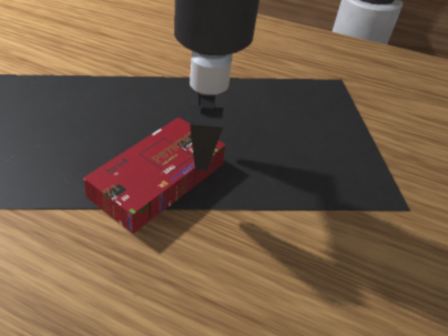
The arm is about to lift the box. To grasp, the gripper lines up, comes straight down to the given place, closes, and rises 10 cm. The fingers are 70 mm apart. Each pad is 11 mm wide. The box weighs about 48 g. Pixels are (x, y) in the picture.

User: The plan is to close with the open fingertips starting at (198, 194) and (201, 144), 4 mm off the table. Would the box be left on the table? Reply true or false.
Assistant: true
